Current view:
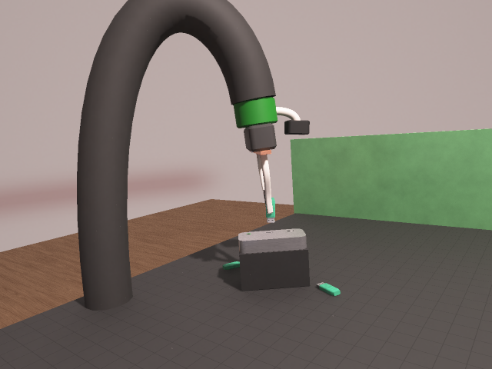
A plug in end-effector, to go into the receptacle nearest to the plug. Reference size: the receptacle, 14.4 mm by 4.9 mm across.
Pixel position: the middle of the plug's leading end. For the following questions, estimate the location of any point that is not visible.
[270, 222]

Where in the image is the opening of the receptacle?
[269, 232]

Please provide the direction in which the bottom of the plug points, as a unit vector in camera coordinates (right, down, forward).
[0.02, 0.99, 0.12]

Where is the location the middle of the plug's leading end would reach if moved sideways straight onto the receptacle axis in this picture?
[268, 222]

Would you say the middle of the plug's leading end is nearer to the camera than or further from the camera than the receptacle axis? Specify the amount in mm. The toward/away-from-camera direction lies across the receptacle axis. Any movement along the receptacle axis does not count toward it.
Unclear from this view: somewhere between 14.0 mm nearer and 15.0 mm further. I'd look again from closer, or from another side.

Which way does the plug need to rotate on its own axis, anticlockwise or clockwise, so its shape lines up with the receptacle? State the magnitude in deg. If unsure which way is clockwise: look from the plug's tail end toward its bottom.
Hard to tell from this view: somewhere between 20° clockwise and 38° anticlockwise. A closer look or another angle would help.

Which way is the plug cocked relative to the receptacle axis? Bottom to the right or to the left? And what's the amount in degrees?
Hard to tell from this view: somewhere between 8° left and 21° right. I'd look again from closer, or from another side.

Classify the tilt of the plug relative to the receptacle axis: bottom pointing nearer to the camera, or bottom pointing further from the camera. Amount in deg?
Unclear from this view: probably between 7° nearer and 23° further. I'd look again from closer, or from another side.
